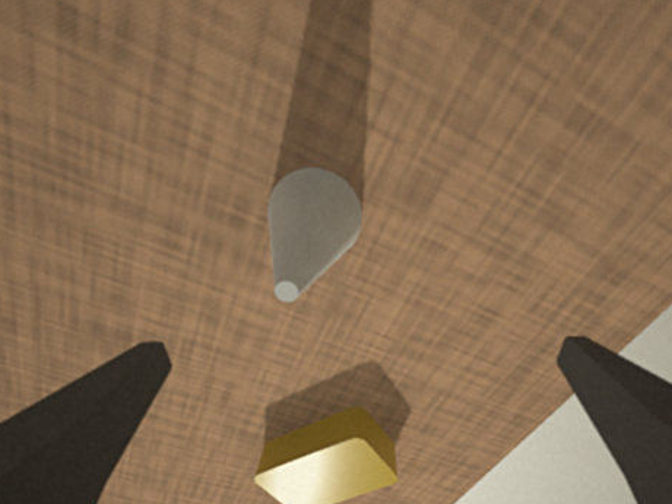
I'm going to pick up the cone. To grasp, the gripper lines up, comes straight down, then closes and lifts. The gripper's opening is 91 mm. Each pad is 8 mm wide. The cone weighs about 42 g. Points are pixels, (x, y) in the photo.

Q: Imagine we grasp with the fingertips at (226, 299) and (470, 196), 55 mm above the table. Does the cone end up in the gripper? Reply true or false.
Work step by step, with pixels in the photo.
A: Way in: clear.
The fingers overlap it by 18 mm from their tips.
Width at the pads: 16 mm
Once gripped, the pads press on it about 15° from head-on.
Weight: about 42 g
Center of mass: (309, 232), 2 mm horizontally from the middle of where it's gripped
The pads can hold that.
Answer: true
